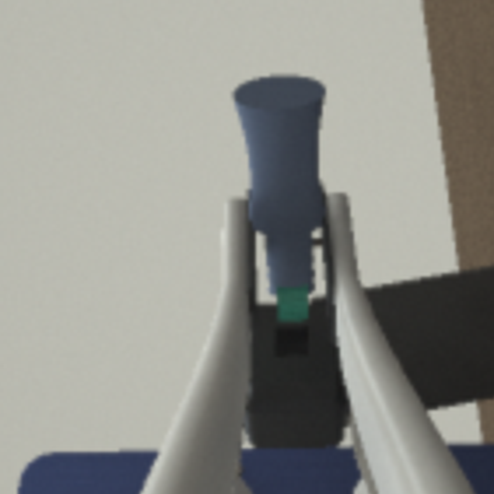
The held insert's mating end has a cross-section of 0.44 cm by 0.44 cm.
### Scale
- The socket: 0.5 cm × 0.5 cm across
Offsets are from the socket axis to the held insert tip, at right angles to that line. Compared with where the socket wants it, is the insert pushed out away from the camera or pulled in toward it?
Pushed out
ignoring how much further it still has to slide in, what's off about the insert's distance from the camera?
it's too far
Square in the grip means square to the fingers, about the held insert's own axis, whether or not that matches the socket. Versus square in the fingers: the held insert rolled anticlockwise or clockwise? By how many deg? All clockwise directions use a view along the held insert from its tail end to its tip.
Hard to tell from this view: probably between 6° clockwise and 27° anticlockwise. A closer look or another angle would help.
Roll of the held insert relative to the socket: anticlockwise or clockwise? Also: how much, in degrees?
Can't tell exactly from this view: somewhere between 19° clockwise and 14° anticlockwise. I'd look again from closer, or from another side.
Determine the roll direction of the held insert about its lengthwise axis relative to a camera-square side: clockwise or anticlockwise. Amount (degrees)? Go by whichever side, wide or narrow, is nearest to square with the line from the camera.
Hard to tell from this view: somewhere between 8° clockwise and 24° anticlockwise. A closer look or another angle would help.
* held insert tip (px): (293, 307)
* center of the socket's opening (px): (291, 341)
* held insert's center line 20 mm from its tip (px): (288, 233)
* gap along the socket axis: 8.6 mm
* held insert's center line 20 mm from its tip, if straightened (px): (289, 234)
